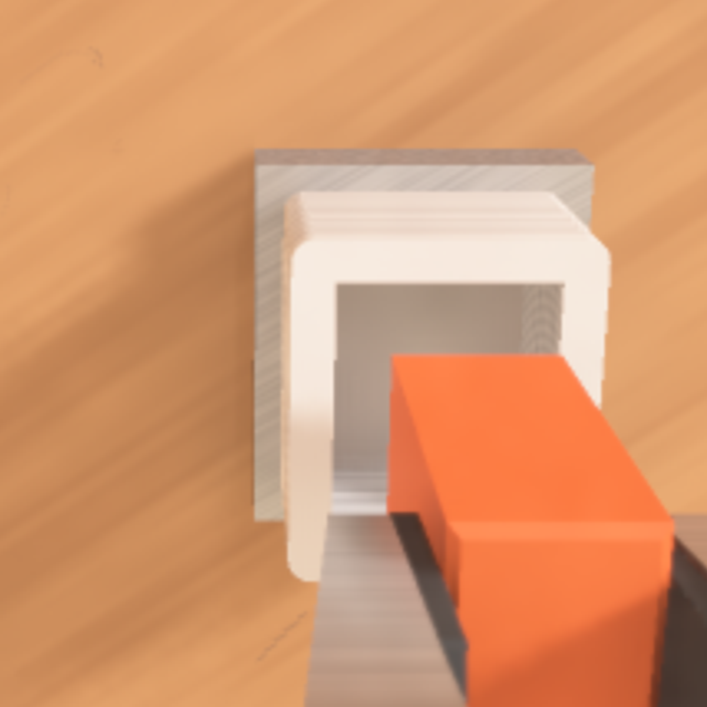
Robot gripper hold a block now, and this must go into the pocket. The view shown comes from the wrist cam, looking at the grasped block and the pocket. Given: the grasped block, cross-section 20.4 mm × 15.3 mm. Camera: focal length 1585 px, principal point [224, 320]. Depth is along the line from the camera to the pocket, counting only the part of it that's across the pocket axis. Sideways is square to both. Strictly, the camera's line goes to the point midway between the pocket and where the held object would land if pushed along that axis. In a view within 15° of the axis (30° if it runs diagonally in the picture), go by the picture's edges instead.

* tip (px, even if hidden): [470, 458]
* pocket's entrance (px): [444, 416]
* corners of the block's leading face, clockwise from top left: [400, 362], [550, 362], [538, 551], [394, 551]
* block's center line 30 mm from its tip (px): [531, 609]
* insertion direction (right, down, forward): [0.00, -0.29, 0.96]
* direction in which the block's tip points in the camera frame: [0.00, -0.28, 0.96]
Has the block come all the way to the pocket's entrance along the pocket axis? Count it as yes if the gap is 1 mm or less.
no
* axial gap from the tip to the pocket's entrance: 8.1 mm
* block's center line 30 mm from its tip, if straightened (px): [531, 609]
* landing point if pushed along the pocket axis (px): [458, 427]
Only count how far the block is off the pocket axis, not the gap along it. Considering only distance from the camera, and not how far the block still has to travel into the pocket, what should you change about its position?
Move it closer to the camera
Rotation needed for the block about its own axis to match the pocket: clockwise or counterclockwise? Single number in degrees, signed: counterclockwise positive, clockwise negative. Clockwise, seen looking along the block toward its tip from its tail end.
0
